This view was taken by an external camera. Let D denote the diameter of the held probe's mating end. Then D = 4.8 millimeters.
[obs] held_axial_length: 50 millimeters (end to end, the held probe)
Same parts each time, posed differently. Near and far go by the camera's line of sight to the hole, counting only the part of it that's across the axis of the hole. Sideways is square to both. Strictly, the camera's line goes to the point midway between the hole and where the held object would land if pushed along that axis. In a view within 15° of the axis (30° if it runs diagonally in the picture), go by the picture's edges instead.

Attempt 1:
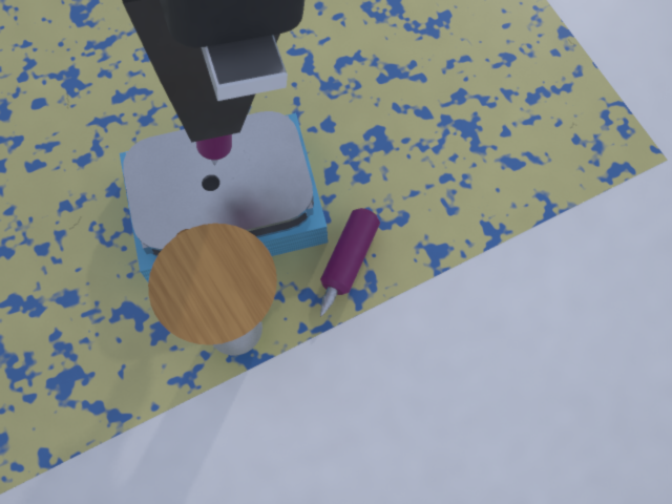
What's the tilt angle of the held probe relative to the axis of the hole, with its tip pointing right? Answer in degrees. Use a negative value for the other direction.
-8.2
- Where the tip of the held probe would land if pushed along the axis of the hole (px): (220, 180)
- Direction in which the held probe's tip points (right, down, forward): [-0.12, 0.41, 0.90]

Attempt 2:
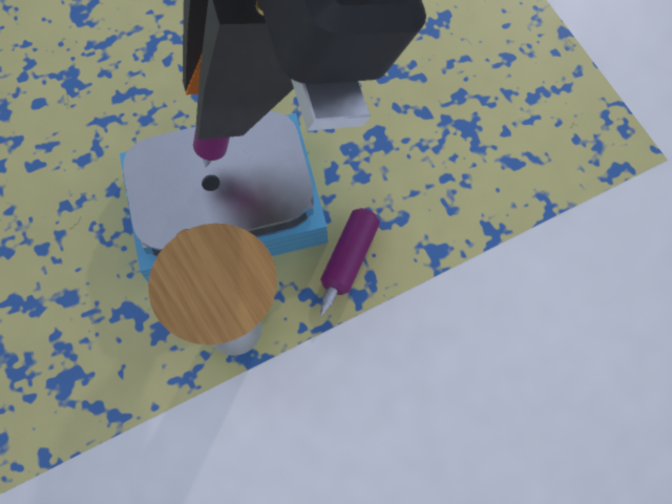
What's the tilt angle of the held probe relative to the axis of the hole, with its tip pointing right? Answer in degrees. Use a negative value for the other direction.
-16.9
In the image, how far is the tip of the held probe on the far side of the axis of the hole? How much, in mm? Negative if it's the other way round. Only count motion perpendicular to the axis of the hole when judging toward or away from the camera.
5.3
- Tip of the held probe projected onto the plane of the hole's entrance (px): (207, 171)
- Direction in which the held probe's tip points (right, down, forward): [-0.25, 0.46, 0.85]

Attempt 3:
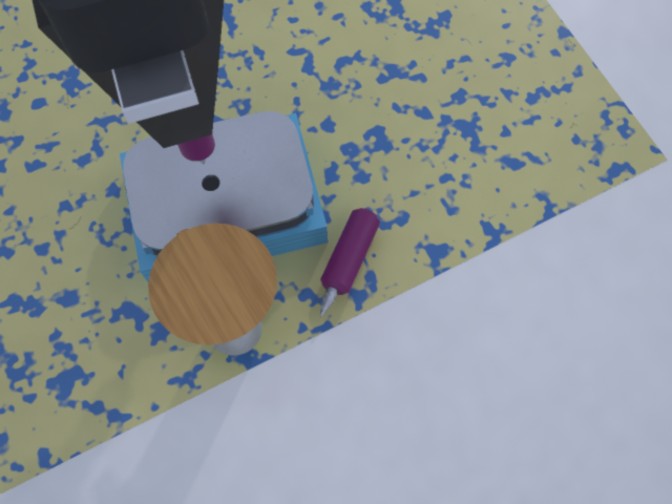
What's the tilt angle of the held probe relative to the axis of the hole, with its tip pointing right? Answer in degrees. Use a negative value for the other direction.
0.0
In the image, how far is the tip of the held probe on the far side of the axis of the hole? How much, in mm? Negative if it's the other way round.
0.0
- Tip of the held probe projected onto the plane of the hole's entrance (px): (210, 182)
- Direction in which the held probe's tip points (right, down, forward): [0.02, 0.37, 0.93]
